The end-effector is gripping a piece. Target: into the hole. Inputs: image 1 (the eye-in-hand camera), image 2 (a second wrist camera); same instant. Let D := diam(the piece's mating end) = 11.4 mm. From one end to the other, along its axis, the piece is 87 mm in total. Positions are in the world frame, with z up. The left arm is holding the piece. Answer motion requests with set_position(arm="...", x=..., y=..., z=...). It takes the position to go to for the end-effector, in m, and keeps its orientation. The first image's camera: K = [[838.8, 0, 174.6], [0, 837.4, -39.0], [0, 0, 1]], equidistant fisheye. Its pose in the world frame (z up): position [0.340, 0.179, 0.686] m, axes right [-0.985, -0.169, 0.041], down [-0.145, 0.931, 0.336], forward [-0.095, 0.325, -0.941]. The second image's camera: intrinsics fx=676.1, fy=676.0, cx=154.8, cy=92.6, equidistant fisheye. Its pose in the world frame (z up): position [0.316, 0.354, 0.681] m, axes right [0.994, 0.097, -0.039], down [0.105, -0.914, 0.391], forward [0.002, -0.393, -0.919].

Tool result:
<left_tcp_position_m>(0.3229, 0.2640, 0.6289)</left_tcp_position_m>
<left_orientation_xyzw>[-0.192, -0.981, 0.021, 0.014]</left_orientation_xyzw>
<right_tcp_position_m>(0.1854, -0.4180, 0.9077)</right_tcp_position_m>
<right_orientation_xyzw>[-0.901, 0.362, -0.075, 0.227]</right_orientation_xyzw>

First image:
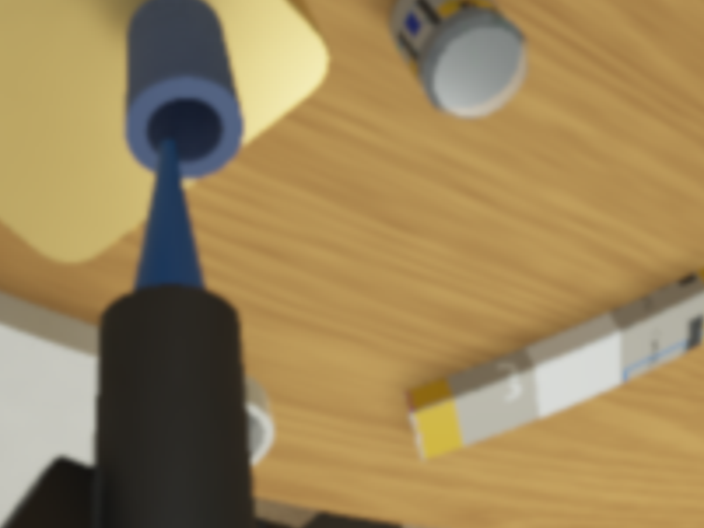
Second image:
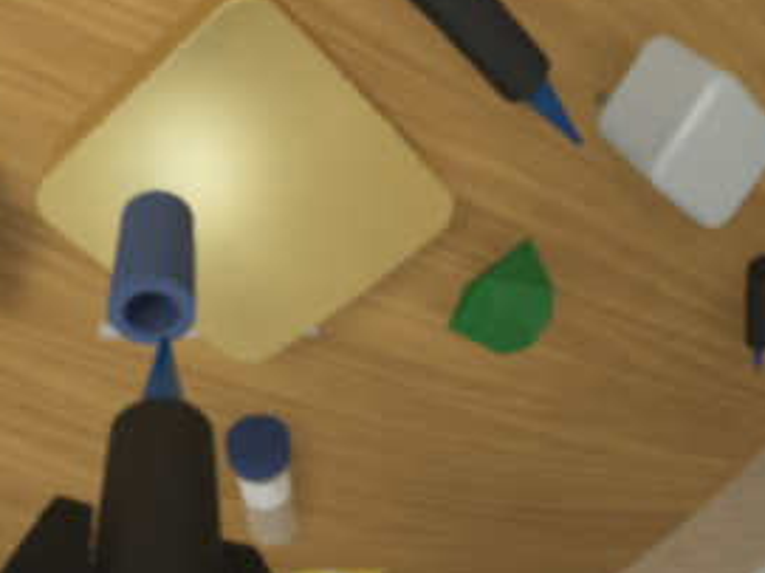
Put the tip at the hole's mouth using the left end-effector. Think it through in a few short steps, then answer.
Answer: Now at (0.3229, 0.2640, 0.6289)
Move by (-0.0034, 0.0013, -0.0070)
x: 0.3229 - 0.0034 = 0.3195
y: 0.2640 + 0.0013 = 0.2653
z: 0.6289 - 0.0070 = 0.6219
Answer: set_position(arm="left", x=0.3195, y=0.2653, z=0.6219)
